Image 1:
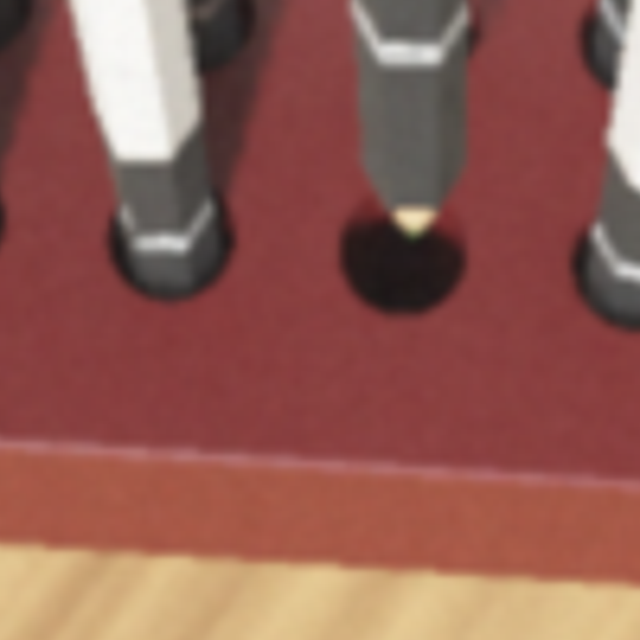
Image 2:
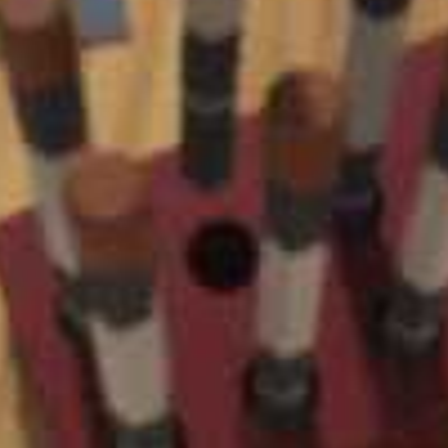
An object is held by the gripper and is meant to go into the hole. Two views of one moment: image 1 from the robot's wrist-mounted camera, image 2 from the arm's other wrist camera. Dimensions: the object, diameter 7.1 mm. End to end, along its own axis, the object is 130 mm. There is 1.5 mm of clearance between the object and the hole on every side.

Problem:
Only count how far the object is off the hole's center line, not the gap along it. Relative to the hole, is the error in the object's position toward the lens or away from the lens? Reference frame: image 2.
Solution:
Away from the lens
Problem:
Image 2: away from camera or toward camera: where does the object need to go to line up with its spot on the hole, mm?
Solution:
toward camera, 2.5 mm
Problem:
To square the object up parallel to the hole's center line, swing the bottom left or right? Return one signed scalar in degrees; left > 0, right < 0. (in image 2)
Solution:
-1
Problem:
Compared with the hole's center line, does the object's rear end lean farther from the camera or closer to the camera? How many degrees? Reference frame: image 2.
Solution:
1 deg closer
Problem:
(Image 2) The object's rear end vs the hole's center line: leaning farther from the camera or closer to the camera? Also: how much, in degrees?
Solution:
1 deg closer
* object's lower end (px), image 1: [415, 227]
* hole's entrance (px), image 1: [403, 251]
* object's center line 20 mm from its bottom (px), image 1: [413, 128]
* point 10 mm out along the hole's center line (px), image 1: [403, 211]
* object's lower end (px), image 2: [205, 196]
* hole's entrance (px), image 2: [222, 255]
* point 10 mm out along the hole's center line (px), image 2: [222, 231]
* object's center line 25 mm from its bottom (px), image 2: [208, 128]
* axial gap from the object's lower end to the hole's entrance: 16.4 mm
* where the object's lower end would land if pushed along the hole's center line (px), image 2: [206, 236]
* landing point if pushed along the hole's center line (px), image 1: [413, 292]
